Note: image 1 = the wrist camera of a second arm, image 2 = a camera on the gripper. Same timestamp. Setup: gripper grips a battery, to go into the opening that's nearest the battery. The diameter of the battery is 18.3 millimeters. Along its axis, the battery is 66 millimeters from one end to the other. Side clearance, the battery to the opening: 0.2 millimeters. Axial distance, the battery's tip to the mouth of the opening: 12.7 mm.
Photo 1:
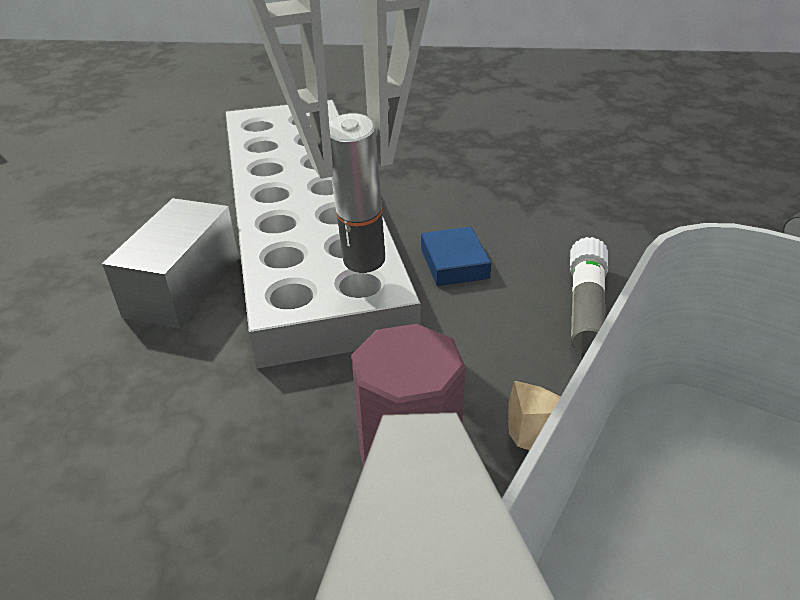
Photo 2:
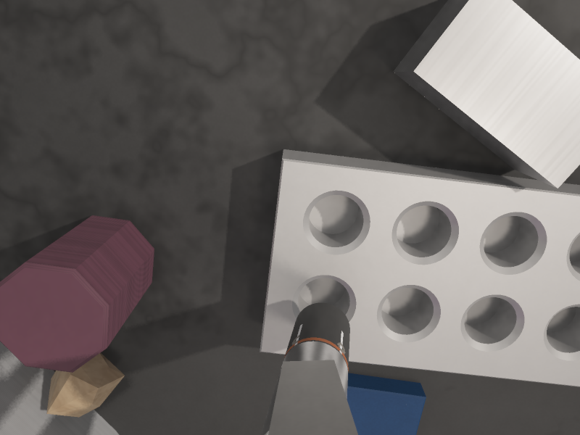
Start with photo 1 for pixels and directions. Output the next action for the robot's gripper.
Swing the battery's rear end 2 degrees right and 8 degrees farther from the camera, pivoting on its tip. Shift the battery 3 mm left and 1 mm farther from the camera. Then push it straight in.
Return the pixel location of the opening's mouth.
[359, 281]
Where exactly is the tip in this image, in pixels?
[364, 258]
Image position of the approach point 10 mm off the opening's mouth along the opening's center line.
[358, 263]
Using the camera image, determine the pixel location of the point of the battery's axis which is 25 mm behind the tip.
[359, 213]
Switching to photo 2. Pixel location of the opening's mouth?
[324, 304]
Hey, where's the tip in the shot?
[322, 328]
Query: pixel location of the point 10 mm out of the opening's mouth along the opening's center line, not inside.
[325, 318]
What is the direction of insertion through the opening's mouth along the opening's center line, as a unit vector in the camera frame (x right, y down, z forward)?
[0.01, -0.28, 0.96]
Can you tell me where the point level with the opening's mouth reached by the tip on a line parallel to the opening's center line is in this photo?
[320, 310]
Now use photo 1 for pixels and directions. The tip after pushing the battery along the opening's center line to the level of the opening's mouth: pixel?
[365, 282]
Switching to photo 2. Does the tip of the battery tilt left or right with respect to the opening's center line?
Right
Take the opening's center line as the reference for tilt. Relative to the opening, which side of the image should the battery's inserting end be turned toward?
Left
